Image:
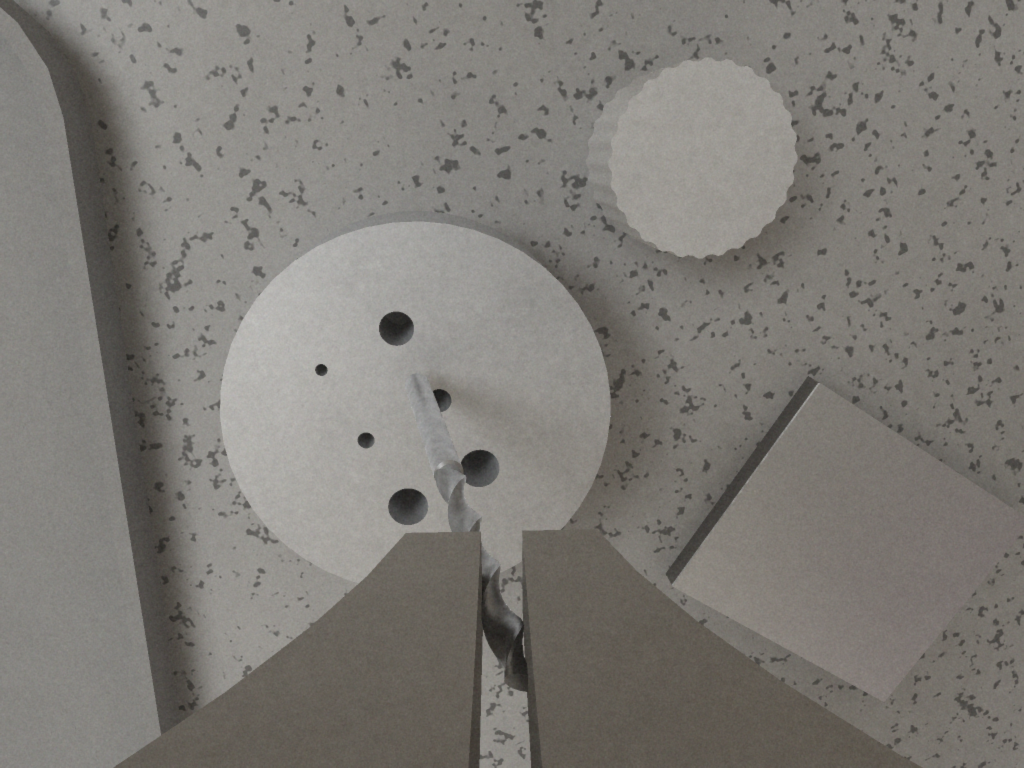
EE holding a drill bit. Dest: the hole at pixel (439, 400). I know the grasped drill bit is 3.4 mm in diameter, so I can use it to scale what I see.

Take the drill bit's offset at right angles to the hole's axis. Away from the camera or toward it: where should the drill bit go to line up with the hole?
Away from it
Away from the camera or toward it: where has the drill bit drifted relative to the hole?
Toward it
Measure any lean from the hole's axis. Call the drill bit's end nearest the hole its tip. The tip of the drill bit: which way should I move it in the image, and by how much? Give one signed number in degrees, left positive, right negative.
-8.1°
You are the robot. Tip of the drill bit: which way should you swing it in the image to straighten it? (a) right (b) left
a
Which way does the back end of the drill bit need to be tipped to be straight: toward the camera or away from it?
The back end needs to be tipped toward the camera.
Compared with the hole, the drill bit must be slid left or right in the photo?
Right
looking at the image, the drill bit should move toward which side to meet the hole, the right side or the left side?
the right side
